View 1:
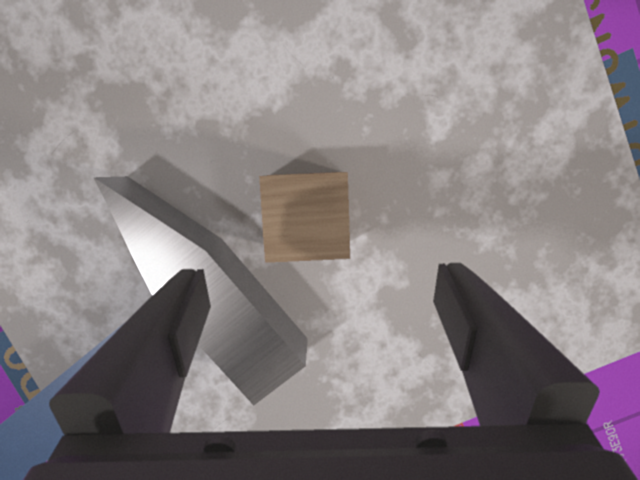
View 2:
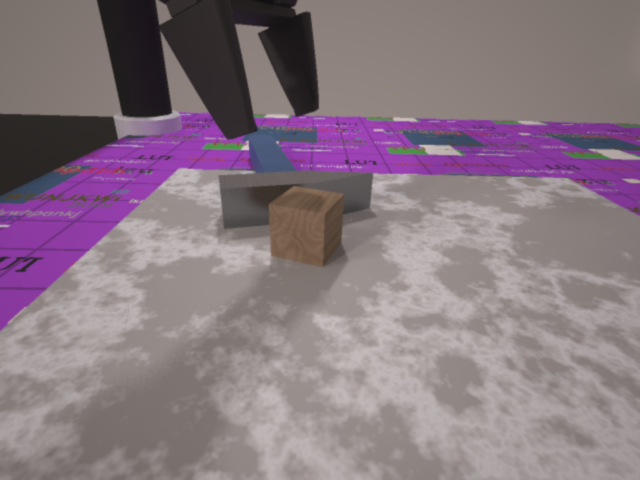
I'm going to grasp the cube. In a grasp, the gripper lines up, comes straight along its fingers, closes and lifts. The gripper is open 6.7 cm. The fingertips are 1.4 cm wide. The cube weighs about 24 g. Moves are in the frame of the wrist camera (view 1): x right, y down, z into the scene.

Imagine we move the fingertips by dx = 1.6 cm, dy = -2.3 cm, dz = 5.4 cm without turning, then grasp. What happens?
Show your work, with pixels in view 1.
Open fingertips: (279, 219) and (436, 215)
Their height above the table: 2.1 cm
Way in: a finger hits the cube at (276, 253).
Answer: A finger hits the cube on the way in.

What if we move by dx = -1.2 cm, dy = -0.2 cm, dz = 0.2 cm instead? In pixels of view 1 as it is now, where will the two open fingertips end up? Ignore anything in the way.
(171, 279) and (394, 274)

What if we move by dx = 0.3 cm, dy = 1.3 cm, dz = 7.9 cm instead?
(258, 294) and (395, 291)

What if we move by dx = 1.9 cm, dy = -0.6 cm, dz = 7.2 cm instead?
(290, 256) and (433, 252)

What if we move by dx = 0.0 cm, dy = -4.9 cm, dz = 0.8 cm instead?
(214, 129) and (428, 124)
